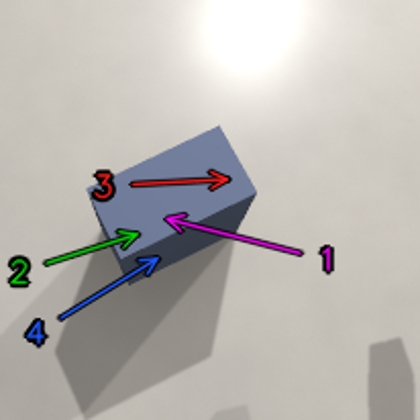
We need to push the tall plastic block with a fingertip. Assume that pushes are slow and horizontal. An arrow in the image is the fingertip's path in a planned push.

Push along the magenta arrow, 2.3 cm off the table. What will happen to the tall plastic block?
It slides, and turns counterclockwise by about 30° (seen from above).
